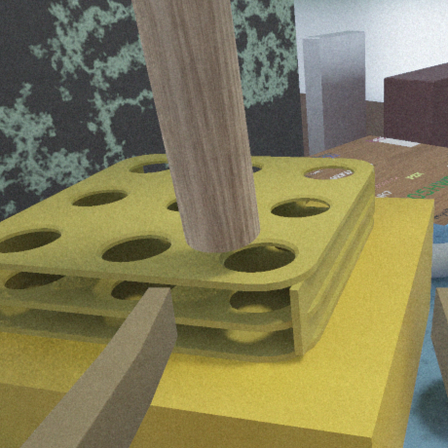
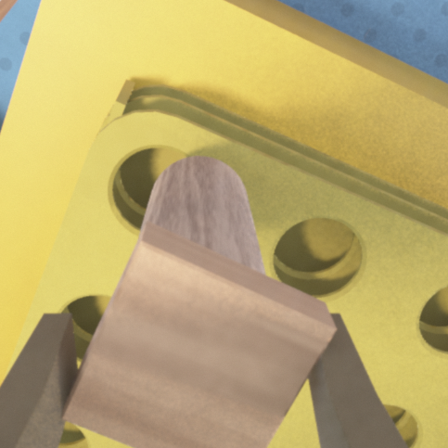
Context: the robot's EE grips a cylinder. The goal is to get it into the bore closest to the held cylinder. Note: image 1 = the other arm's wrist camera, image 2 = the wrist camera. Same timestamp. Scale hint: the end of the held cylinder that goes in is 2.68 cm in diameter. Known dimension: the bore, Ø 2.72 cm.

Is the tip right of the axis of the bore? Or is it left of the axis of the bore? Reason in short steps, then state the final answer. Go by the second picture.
Tip at [199, 204], bore at [158, 194]
Gap along the axis ≈ 10.8 mm
Pushed straight in, it lands at [200, 190]
Its miss has a component of 40.4 px right
Scale that way ≈ 3.48 px/mm
Offset = 40.4 / 3.48 = 11.6 mm
Final answer: Right
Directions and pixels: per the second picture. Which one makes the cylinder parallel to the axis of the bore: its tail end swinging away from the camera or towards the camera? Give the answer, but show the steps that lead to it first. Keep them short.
Tip at [199, 204]
50 mm back along its center line: [197, 261]
If it were straight, that would be at [193, 291]
The difference has a component of 28.9 px towards the camera
At about 4.15 px/mm, that's 28.9 / 4.15 = 7.0 mm
Its tail end leans asin(7.0 / 50) = 8° that way, so its tip points away from the camera
Final answer: Away
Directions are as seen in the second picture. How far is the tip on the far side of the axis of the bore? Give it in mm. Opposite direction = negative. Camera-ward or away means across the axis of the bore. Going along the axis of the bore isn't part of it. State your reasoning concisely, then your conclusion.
The second picture: tip at [199, 204], bore at [158, 194]
The first picture: tip at [223, 232], bore at [259, 254]
Let g be the gap along the axis, d the offset away from the second picture's camera, and s the offset to the right in the second picture
s ≈ 11.6 mm
In the second picture it looks 0.3 mm out along the axis: 0.37 g + 0.93 d - 0.07 s = 0.3
In the first picture it looks 9.2 mm out along the axis: 0.91 g + 0.41 d + 0.06 s = 9.2
Solving: g = 10.7 mm, d = -3.1 mm
Final answer: -3.1
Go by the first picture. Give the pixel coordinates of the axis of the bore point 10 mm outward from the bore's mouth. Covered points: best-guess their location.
[256, 229]
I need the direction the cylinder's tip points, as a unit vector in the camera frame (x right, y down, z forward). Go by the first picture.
[0.05, 0.81, 0.58]
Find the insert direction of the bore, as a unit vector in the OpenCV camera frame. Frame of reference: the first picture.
[0.05, 0.88, 0.47]
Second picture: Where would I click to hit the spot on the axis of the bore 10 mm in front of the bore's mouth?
[156, 207]
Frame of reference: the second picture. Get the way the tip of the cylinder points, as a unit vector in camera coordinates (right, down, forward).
[-0.02, -0.36, 0.93]
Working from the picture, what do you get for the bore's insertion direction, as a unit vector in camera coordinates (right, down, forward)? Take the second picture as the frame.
[0.00, -0.49, 0.87]
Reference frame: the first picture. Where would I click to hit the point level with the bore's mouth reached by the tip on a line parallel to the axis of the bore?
[226, 259]
